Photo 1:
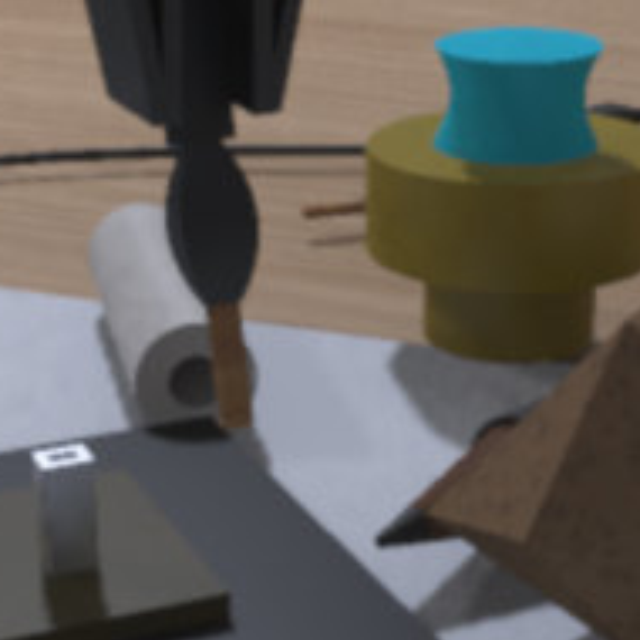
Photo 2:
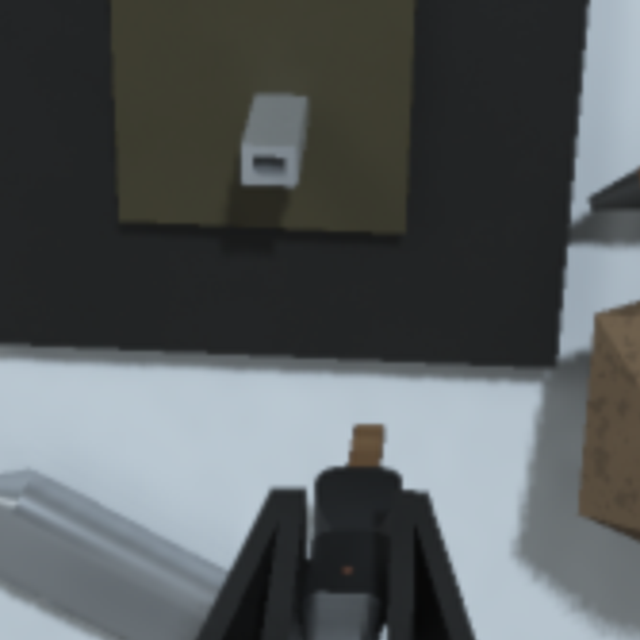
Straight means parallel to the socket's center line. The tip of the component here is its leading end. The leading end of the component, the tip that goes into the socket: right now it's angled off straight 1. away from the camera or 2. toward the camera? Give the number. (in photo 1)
2
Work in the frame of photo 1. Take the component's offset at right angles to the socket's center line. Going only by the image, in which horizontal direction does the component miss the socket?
Rightward
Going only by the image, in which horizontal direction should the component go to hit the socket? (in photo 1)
Leftward
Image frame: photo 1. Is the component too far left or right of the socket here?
right
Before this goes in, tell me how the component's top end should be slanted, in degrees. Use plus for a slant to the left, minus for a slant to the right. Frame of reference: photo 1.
-5°
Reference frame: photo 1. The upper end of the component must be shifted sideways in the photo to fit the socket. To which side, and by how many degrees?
Right, 5°
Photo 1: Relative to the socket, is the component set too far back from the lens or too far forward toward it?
Too far forward toward the lens, 21.5 mm.
